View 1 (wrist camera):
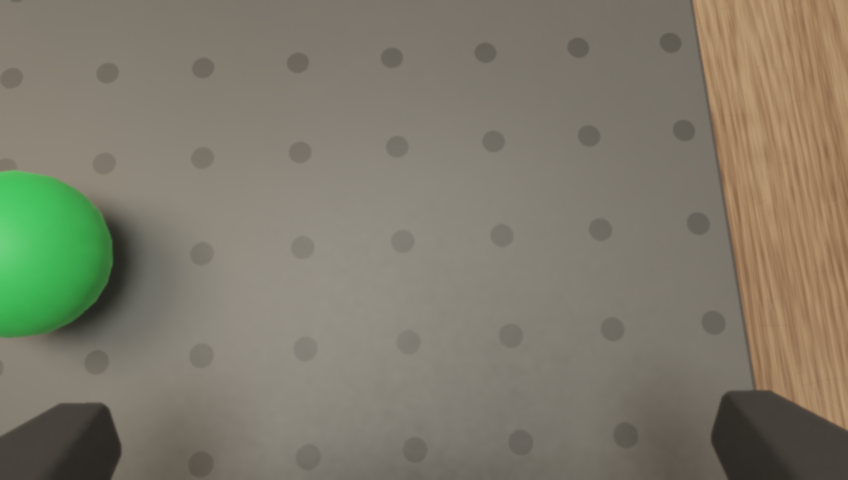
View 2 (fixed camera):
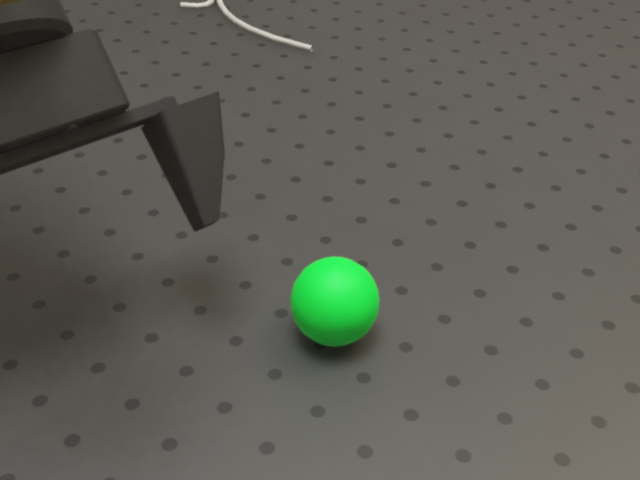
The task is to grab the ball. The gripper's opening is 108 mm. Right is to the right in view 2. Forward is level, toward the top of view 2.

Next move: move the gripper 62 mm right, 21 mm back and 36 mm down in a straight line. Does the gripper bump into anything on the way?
Yes
